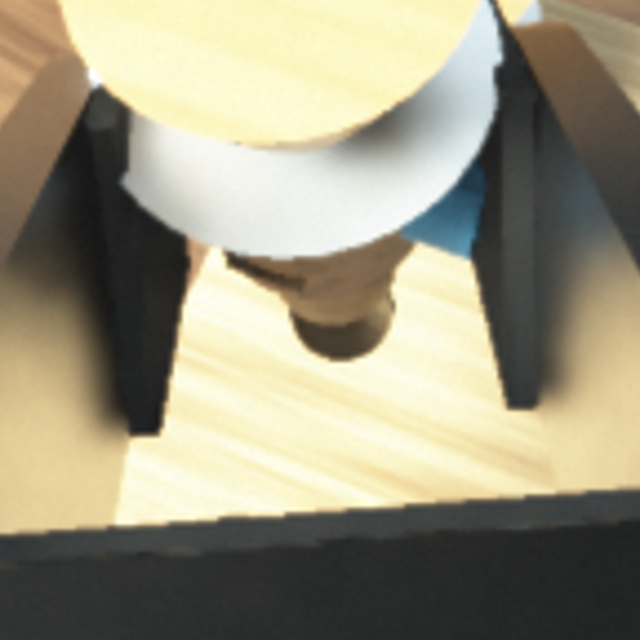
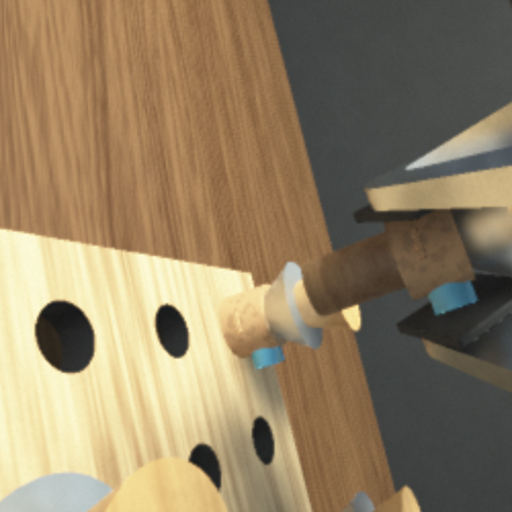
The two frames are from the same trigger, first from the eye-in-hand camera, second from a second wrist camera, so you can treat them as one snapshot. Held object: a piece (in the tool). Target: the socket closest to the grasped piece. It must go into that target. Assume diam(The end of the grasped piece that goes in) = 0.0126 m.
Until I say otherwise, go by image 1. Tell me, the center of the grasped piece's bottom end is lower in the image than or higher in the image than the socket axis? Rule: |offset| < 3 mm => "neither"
Lower
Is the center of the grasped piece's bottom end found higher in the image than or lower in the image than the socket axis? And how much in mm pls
Lower, 5.4 mm
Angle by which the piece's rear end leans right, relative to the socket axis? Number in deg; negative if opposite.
-2
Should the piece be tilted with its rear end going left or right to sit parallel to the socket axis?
Right
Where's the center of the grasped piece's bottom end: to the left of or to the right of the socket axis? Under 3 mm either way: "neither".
neither
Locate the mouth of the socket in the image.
(341, 307)
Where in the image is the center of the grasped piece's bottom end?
(333, 260)
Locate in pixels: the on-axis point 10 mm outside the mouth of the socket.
(339, 285)
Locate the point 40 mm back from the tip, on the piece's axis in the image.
(297, 72)
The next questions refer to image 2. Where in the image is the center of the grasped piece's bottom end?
(313, 290)
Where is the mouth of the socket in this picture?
(173, 330)
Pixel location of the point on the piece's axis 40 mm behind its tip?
(491, 224)
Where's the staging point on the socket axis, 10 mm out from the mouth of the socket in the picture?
(209, 318)
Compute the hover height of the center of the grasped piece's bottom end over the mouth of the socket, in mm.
37.9 mm
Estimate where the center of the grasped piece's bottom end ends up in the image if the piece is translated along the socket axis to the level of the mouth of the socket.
(162, 340)
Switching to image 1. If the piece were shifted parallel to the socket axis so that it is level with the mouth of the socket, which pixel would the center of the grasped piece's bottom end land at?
(343, 351)
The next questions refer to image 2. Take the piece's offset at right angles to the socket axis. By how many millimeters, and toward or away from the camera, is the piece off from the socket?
5.2 mm toward the camera.
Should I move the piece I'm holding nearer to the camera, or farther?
I should move it farther.
